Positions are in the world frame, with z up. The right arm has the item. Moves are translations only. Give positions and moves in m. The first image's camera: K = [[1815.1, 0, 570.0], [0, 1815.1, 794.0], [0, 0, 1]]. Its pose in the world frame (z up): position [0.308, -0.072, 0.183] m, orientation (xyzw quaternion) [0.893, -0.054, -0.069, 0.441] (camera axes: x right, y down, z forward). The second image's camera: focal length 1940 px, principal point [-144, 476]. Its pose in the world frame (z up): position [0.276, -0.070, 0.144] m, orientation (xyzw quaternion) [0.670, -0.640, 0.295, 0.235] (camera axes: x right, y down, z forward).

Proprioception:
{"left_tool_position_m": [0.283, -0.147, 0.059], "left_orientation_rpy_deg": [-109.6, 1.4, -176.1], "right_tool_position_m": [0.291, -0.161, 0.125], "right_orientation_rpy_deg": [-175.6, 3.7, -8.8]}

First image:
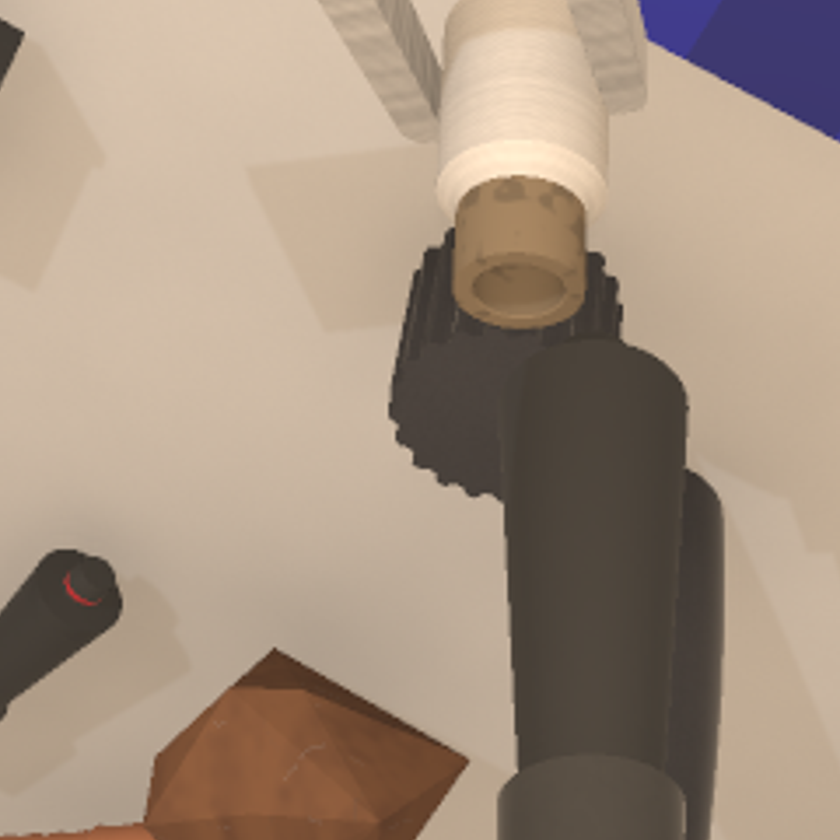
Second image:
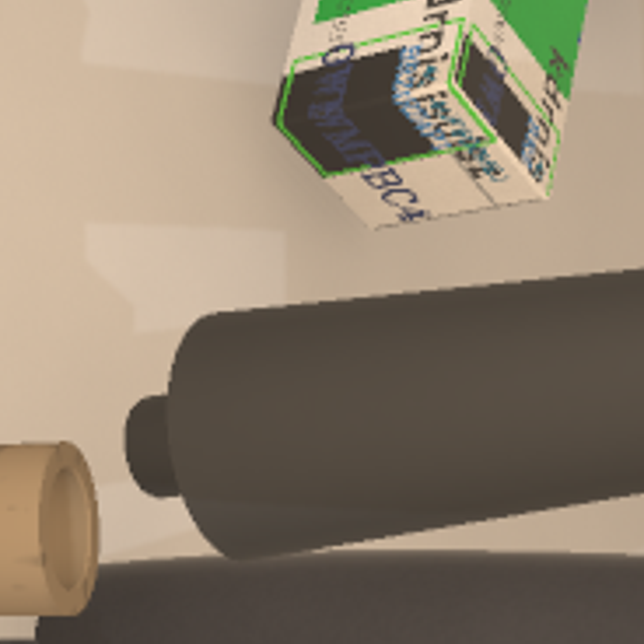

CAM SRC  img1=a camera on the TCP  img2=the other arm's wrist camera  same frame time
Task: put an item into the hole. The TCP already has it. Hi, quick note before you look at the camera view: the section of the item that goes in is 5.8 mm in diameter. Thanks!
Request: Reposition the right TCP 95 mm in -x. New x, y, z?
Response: [0.196, -0.161, 0.125]
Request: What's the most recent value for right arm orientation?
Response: [-175.6, 3.7, -8.8]
